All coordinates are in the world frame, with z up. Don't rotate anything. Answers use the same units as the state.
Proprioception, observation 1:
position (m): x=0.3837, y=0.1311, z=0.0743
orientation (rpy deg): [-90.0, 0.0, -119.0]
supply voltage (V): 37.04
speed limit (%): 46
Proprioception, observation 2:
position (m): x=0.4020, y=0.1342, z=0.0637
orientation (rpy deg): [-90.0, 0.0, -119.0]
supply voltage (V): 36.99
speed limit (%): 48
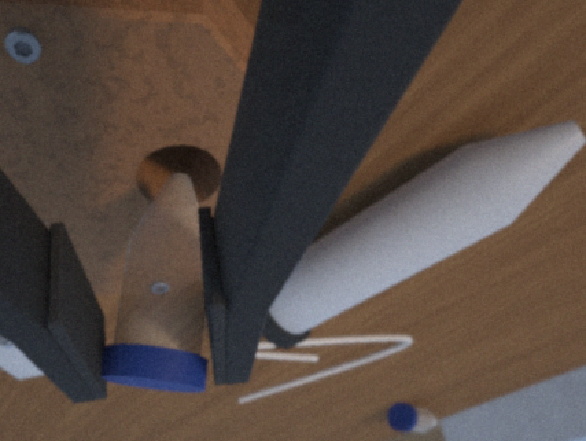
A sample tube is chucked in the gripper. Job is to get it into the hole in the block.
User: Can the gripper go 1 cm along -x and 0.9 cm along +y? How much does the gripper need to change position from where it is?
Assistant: x=-0.0100, y=0.0090, z=0.0000

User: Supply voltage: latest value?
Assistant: 36.99 V

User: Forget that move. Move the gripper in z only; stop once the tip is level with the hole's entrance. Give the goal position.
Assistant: x=0.4020, y=0.1342, z=0.0593
